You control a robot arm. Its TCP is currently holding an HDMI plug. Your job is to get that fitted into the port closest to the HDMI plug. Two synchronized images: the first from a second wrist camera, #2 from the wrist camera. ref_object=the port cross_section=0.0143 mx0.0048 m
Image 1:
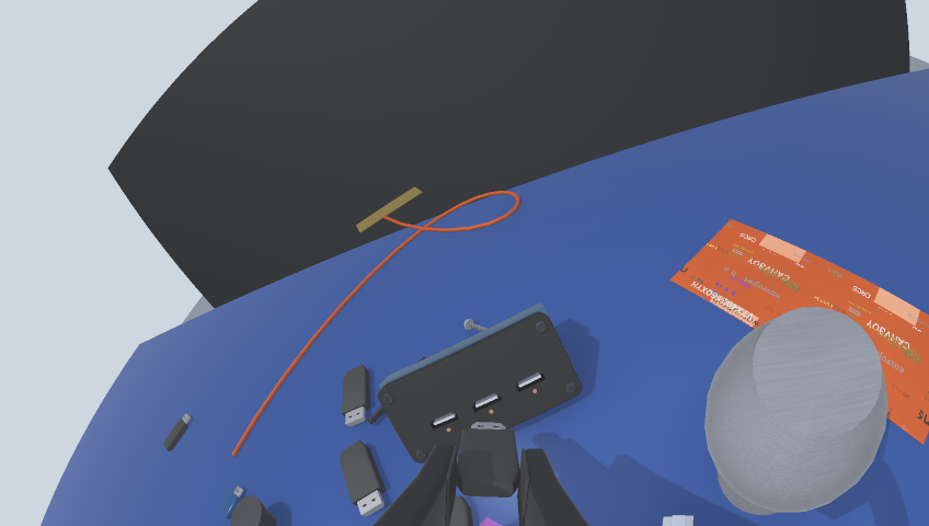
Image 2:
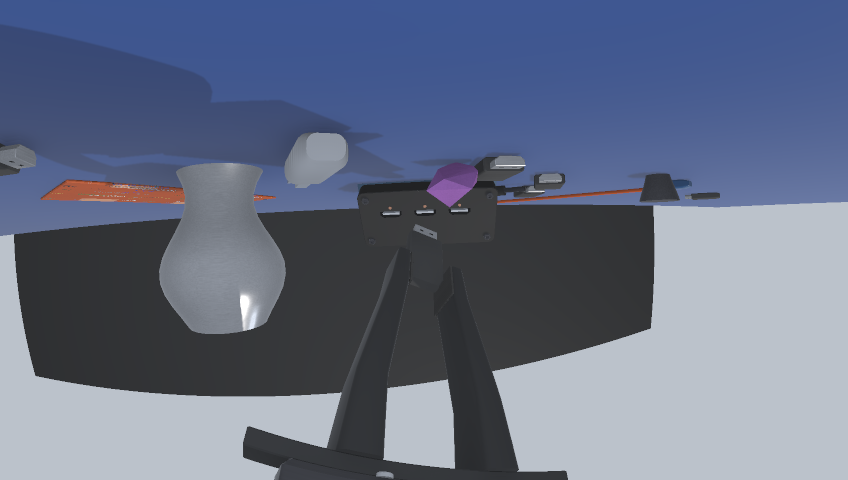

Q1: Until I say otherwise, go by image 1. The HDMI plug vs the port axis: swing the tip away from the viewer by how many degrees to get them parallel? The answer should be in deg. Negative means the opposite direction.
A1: 1
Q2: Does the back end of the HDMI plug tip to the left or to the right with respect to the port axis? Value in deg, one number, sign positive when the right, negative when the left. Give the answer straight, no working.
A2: 1
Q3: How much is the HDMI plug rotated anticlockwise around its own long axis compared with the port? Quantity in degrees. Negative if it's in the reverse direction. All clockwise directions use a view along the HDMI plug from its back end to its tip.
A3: -29
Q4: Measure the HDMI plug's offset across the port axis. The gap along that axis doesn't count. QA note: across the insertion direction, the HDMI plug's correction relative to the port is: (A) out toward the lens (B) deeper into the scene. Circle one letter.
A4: A
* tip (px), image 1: (488, 427)
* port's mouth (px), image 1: (486, 402)
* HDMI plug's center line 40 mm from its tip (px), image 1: (487, 478)
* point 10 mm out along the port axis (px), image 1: (485, 409)
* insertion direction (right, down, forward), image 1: [0.08, 0.03, 1.00]
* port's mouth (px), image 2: (425, 212)
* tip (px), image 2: (424, 231)
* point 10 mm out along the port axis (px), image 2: (425, 221)
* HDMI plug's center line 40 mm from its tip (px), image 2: (424, 275)
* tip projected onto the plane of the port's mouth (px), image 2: (424, 209)
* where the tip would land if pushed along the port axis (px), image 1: (489, 407)
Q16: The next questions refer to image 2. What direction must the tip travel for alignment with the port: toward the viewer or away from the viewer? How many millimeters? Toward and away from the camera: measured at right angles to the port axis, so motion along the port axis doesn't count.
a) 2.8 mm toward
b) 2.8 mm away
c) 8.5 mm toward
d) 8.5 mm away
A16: b
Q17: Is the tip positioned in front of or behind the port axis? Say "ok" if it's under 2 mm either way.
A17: in front
